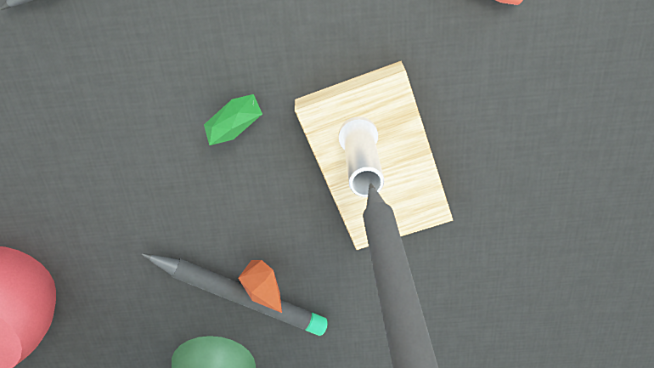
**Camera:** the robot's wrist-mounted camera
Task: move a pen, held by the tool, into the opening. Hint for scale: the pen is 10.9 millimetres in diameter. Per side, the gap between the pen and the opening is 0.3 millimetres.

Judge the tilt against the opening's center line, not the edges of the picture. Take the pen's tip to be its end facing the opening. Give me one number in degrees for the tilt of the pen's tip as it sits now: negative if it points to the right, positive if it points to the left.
+2°

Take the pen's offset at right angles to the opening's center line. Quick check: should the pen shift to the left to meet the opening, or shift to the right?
It should shift to the left.

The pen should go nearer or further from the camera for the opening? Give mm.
Further, 4 mm.

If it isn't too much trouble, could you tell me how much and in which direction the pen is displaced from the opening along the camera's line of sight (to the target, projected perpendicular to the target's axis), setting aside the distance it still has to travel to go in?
4 mm toward the camera
